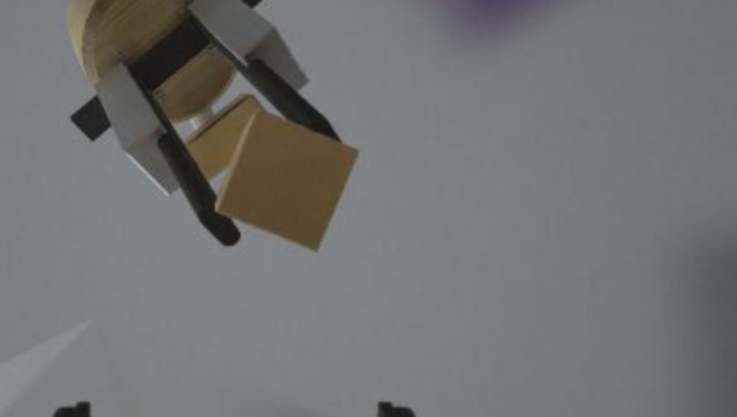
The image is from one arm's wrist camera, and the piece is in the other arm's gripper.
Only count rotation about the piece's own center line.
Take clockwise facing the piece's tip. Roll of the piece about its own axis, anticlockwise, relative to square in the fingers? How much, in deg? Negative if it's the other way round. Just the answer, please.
29

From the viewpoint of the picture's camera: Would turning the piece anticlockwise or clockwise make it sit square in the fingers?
Clockwise
